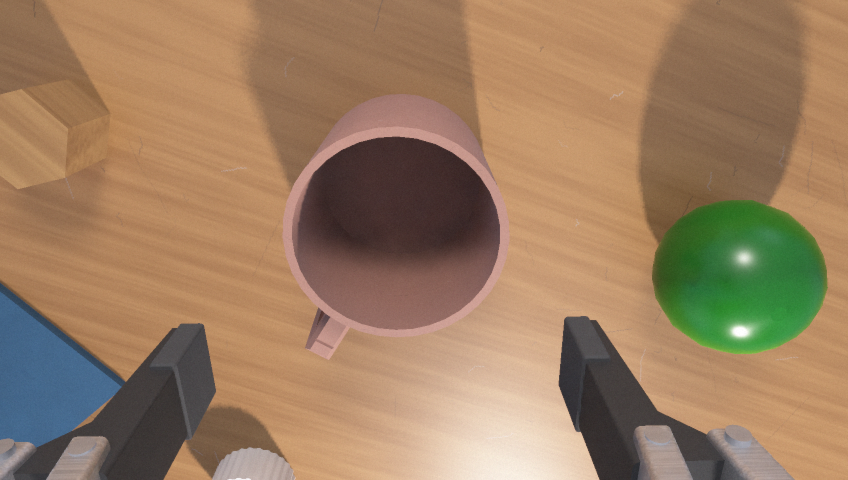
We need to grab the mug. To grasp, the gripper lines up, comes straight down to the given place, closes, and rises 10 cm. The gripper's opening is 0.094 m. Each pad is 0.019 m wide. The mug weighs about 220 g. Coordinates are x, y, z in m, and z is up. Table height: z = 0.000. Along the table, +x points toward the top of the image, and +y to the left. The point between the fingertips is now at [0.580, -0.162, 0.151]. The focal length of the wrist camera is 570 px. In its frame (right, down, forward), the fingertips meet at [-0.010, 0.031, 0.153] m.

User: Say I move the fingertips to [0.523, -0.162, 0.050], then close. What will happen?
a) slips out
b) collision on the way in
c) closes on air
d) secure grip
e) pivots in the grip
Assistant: d

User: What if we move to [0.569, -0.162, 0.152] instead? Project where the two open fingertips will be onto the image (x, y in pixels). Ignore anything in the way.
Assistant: [216, 394] and [557, 388]

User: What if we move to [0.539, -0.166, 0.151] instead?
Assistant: [245, 476] and [562, 470]

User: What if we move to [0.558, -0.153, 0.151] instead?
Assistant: [189, 426] and [520, 420]

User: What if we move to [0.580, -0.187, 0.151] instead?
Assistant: [303, 357] and [652, 351]

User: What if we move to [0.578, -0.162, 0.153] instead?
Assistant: [209, 370] and [561, 363]

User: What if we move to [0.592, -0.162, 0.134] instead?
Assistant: [225, 290] and [550, 285]
